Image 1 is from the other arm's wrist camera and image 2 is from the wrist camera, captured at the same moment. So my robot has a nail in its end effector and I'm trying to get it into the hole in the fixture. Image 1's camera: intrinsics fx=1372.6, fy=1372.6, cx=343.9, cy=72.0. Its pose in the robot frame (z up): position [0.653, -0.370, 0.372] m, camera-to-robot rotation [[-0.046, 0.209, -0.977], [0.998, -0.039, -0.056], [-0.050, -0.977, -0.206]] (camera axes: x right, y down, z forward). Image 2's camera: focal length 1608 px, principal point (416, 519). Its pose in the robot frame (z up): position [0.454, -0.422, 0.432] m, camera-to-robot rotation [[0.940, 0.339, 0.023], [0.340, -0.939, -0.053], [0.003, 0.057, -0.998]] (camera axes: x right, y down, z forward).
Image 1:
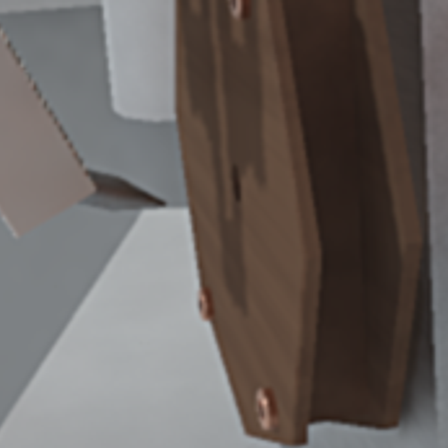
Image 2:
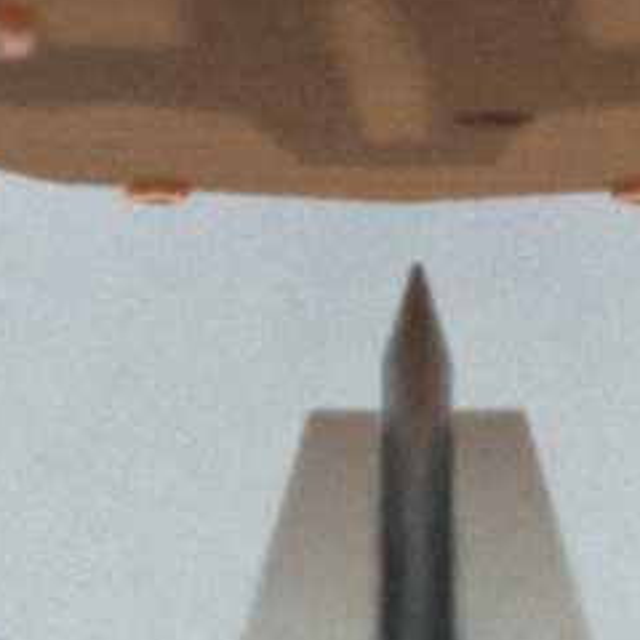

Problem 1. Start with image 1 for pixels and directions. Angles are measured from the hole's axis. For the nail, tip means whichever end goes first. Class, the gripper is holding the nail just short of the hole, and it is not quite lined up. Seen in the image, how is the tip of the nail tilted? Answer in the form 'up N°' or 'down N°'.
down 19.9°
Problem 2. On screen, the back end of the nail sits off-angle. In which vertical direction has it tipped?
Up
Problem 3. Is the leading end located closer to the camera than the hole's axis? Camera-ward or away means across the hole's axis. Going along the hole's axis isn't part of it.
no
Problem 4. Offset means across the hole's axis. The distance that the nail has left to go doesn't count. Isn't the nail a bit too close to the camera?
No
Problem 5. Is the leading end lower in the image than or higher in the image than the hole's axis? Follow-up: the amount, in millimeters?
lower, 2 mm
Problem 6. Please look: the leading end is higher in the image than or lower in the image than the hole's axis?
lower
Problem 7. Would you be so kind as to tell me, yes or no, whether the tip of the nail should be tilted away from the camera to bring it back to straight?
No
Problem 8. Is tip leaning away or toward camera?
away
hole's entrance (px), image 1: (236, 182)
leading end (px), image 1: (165, 205)
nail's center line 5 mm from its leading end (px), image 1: (134, 198)
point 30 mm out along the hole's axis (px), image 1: (37, 209)
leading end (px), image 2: (417, 264)
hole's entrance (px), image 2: (492, 119)
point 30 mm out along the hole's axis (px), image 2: (491, 526)
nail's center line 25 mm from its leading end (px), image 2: (416, 581)
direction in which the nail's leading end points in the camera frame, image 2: [0.00, -0.95, 0.30]
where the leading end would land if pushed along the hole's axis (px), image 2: (417, 128)
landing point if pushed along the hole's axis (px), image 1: (230, 196)
